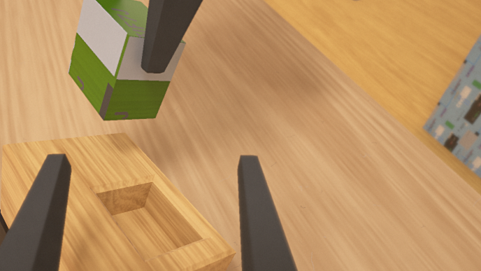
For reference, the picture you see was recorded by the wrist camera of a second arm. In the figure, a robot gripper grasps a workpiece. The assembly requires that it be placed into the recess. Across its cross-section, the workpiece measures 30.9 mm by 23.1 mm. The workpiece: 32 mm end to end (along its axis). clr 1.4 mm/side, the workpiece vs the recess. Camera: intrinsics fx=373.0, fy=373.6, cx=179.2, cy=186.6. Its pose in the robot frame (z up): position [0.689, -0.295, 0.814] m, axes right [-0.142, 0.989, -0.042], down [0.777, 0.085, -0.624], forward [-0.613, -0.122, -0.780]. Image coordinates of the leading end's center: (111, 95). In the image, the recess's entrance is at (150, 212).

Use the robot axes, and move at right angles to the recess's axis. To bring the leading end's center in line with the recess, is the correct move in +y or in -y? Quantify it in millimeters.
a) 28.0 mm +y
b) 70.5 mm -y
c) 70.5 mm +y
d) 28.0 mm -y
a
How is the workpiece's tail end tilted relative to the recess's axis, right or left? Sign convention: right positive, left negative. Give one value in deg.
5
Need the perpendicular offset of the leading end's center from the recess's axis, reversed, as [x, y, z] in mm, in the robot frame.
[33.3, 28.0, 1.3]
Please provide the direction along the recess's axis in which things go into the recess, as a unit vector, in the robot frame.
[0.29, -0.30, -0.91]
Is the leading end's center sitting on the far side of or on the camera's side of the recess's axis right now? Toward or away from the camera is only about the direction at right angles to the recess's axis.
Far side
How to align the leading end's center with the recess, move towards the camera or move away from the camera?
Towards
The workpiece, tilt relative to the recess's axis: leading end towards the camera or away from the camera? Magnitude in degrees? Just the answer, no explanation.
Away, 3°
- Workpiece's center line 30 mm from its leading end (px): (134, 21)
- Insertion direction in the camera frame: [-0.30, 0.77, 0.57]
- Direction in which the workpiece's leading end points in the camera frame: [-0.37, 0.70, 0.60]
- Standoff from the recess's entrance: 22.5 mm
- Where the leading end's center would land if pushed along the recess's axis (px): (101, 143)
